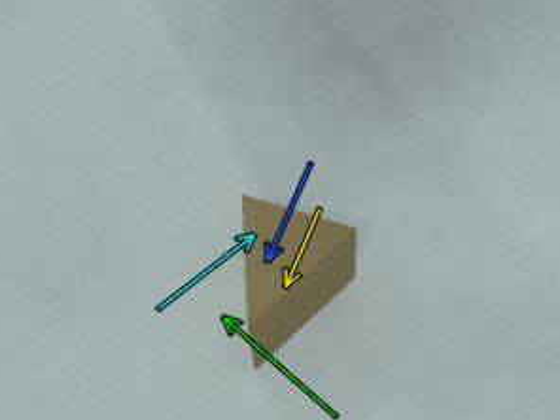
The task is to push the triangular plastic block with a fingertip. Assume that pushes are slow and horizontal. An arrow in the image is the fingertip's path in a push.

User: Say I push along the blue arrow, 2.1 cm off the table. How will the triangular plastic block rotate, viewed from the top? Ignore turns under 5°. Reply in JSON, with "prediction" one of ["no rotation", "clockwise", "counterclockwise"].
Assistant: {"prediction": "counterclockwise"}
